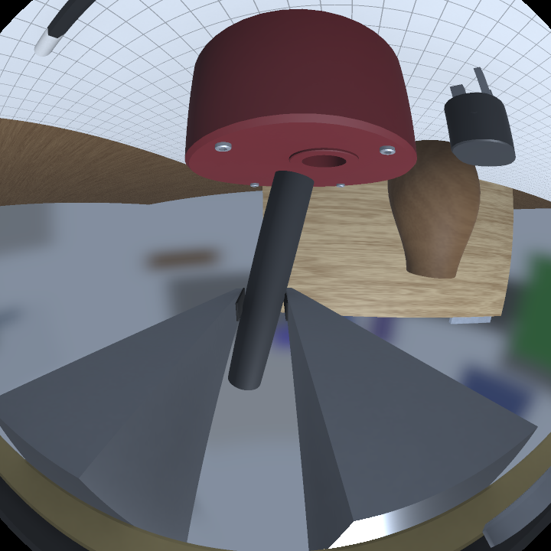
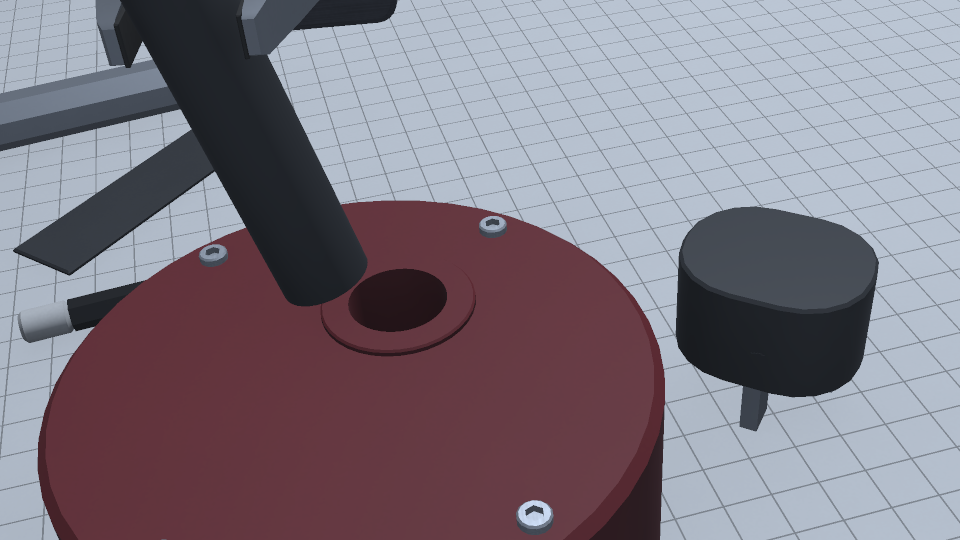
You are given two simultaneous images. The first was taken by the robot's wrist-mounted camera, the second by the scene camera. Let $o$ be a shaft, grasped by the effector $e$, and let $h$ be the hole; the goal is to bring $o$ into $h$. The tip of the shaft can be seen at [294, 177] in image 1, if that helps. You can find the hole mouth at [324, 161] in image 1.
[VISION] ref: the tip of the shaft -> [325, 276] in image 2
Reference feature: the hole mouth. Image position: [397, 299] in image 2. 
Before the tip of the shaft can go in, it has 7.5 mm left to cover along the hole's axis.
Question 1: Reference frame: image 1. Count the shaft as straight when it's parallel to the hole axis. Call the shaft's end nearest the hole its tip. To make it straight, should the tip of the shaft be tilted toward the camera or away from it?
The tip should be tilted 4° toward the camera.

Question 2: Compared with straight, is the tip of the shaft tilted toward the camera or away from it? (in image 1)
The tip is tilted 4° away from the camera.

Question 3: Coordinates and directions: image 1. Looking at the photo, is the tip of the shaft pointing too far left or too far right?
It's pointing too far right.

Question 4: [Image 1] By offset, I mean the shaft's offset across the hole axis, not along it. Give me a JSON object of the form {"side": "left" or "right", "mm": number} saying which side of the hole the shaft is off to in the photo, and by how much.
{"side": "left", "mm": 12.8}

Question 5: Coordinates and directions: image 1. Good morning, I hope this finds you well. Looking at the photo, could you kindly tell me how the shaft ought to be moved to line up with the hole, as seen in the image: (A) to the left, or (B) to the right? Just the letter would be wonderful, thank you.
B

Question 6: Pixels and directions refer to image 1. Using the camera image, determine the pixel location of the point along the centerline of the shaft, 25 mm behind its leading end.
[280, 233]

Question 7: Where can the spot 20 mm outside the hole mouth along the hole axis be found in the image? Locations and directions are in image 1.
[325, 206]

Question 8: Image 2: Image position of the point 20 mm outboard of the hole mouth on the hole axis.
[385, 214]

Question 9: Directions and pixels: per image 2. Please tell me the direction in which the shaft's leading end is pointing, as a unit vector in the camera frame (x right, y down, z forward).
[0.32, 0.76, 0.56]

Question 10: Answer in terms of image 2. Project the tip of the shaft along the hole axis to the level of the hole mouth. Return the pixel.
[331, 306]

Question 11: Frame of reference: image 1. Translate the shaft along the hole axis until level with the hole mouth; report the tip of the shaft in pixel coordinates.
[294, 161]

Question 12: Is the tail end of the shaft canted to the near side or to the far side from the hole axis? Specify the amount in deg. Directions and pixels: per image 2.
4 degrees to the far side

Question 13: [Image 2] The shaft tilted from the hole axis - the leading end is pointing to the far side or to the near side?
Near side
